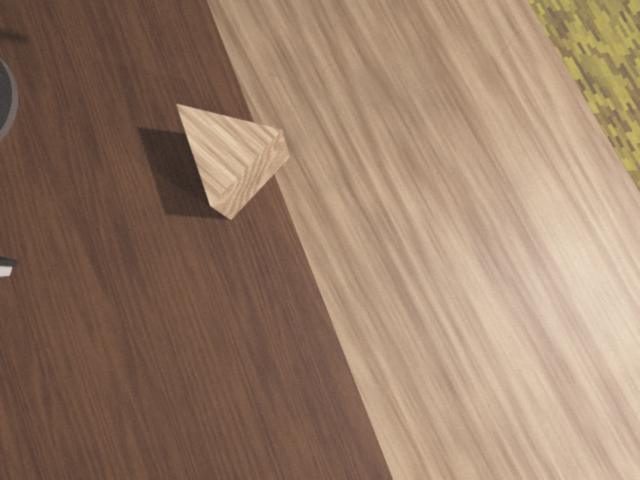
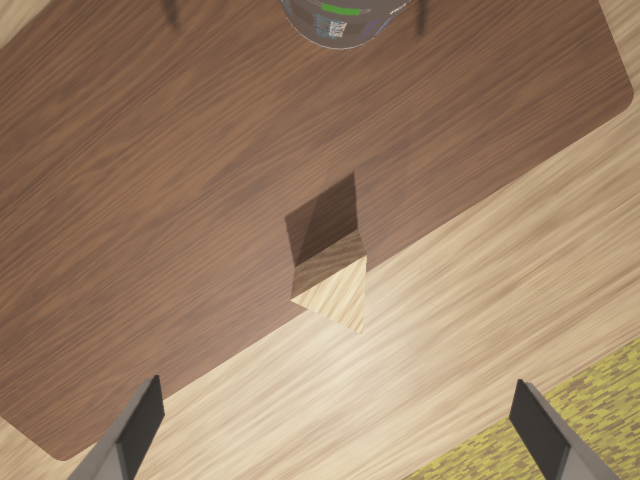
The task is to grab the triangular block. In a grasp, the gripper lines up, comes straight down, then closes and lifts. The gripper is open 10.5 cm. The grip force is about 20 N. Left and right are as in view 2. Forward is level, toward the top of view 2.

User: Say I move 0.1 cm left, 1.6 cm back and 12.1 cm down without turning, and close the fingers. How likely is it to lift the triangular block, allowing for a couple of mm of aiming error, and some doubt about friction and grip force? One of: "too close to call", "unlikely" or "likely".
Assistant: likely

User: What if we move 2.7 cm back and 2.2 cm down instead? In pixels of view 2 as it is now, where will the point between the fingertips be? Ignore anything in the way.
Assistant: (334, 412)
